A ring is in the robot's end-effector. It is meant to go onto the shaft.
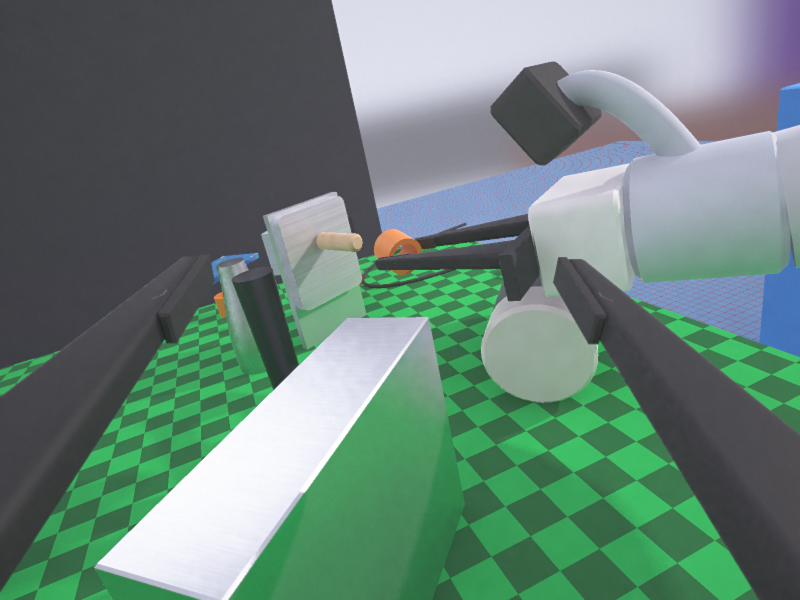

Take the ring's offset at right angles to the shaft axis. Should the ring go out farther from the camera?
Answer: Yes
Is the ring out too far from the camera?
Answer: No
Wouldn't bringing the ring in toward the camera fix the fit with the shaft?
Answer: No
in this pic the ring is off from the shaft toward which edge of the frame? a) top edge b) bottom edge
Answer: b
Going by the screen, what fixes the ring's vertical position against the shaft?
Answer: Bring it higher
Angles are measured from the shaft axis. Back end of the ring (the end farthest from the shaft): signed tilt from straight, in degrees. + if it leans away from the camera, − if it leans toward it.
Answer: -15°
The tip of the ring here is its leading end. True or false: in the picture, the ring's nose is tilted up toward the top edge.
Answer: True
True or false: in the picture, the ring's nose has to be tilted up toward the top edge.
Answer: False
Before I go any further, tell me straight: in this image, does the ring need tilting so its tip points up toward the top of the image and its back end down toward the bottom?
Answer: No
